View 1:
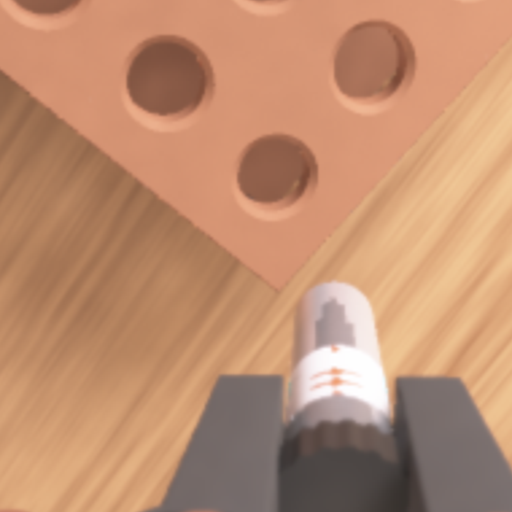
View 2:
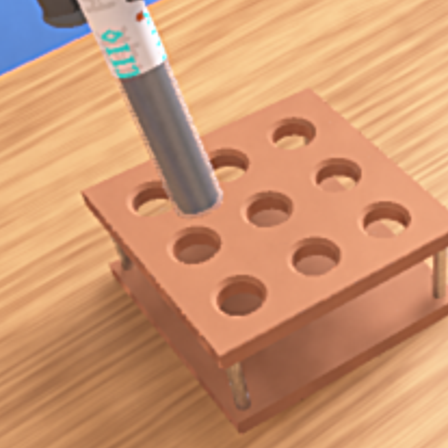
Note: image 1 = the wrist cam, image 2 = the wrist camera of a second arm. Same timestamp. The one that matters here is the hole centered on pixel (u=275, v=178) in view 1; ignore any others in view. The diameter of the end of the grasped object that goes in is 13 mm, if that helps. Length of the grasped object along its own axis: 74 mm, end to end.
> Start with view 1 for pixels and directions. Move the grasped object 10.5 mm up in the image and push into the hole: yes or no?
No. Swing the grasped object's rear end 15 degrees right and 10 degrees down in the image, pivoting on its tip. Then make that move, and guide it straight in.
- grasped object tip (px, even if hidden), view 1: (333, 319)
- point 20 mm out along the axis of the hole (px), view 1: (300, 212)
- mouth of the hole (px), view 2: (239, 295)
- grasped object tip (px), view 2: (200, 206)
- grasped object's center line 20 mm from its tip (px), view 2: (168, 133)
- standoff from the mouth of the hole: 43.0 mm
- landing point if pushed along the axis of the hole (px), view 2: (229, 320)
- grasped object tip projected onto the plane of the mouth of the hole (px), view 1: (275, 229)
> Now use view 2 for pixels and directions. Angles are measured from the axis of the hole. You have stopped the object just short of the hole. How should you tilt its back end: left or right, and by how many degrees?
Right, 9°
